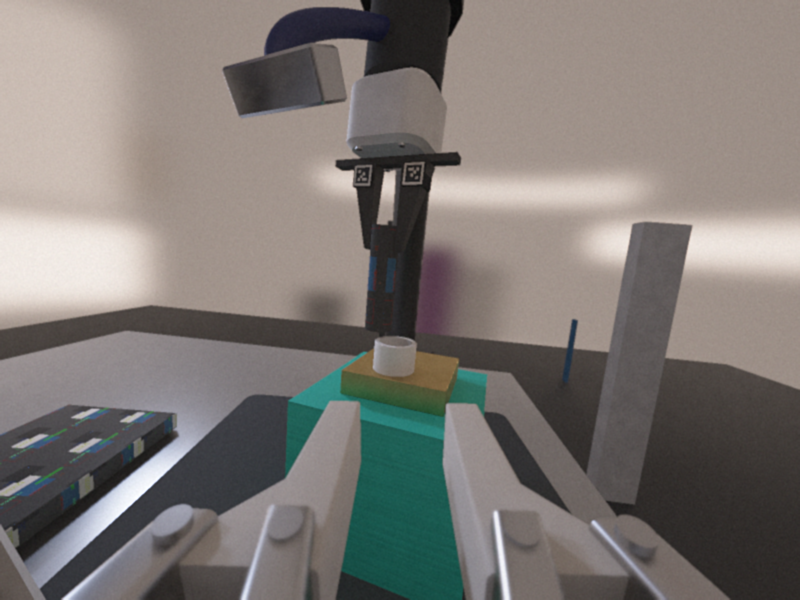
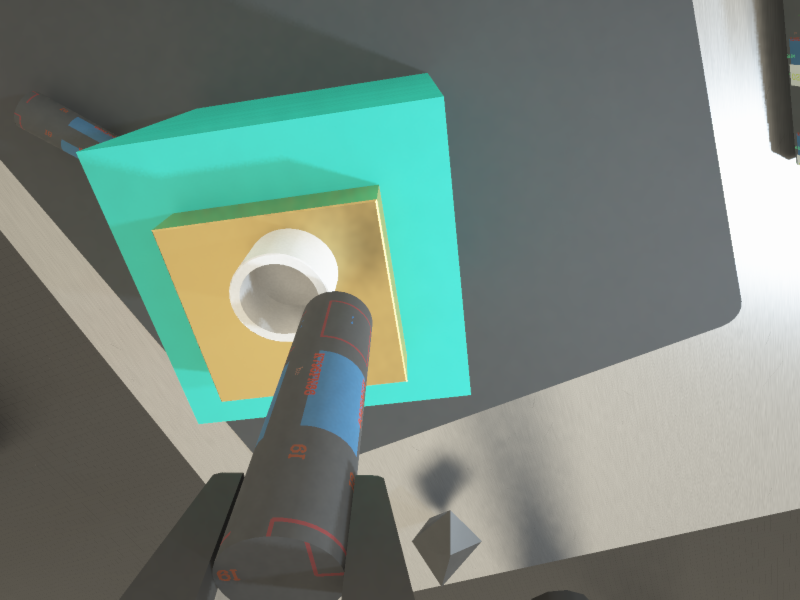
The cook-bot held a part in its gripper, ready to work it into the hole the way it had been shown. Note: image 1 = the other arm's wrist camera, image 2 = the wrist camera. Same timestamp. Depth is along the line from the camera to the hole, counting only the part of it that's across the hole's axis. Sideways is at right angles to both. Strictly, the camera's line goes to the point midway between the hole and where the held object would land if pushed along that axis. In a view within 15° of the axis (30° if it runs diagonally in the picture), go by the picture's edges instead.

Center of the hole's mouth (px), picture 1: (395, 341)
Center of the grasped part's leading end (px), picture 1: (378, 329)
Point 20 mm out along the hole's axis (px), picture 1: (398, 315)
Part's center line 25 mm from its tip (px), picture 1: (380, 298)
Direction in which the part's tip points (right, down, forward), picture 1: [-0.08, 0.99, 0.14]
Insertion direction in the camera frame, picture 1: [-0.08, 0.99, 0.14]
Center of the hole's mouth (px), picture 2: (279, 300)
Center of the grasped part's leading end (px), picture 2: (337, 322)
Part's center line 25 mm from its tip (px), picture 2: (326, 371)
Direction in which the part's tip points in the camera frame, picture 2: [0.00, -0.48, 0.88]
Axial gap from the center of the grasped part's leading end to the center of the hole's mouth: 5.8 mm
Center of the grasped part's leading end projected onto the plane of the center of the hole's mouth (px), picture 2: (339, 312)
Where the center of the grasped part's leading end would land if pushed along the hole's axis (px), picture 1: (377, 336)
